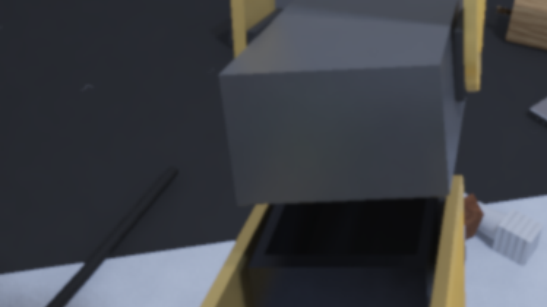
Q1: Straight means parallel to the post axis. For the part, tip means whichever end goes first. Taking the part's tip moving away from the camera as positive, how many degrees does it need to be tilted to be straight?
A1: 9°
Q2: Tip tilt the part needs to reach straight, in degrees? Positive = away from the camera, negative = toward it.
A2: +9°
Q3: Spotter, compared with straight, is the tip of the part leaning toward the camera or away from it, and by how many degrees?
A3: Toward the camera, 9°
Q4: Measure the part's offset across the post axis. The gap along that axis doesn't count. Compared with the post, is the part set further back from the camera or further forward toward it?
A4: Further back
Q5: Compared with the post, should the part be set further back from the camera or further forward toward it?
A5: Further forward
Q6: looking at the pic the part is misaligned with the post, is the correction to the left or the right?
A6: to the left
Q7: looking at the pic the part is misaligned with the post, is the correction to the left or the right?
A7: to the left
